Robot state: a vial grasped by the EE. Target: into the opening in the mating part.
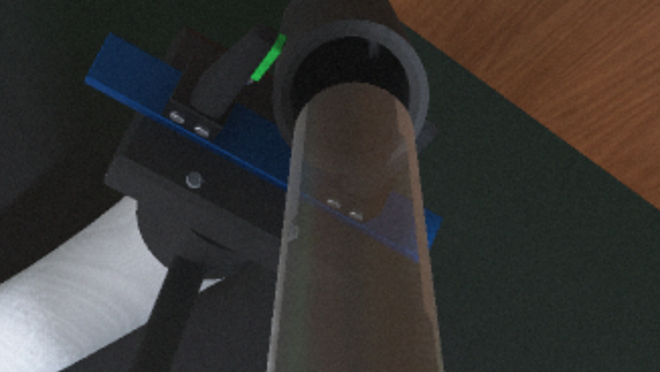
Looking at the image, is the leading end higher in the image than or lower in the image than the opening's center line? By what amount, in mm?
lower, 5.2 mm

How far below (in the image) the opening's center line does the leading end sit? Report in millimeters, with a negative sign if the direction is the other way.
5.2

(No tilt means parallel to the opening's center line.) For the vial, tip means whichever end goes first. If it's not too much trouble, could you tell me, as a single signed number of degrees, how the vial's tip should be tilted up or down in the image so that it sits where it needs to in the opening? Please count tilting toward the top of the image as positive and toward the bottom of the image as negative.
-9°

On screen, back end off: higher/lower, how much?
Lower, 9°

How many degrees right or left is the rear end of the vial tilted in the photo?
2° left.

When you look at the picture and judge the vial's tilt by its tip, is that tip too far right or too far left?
The tip is too far right.
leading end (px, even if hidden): [353, 137]
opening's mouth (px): [350, 99]
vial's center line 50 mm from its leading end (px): [354, 262]
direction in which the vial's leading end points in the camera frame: [0.06, -0.58, 0.81]
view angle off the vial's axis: 25°

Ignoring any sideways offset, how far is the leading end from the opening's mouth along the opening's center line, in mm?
Can't tell exactly when looking along the axis: about 0 to 19 mm. A look from the side would help.
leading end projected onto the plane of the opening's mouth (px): [351, 122]
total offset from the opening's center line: 5.2 mm
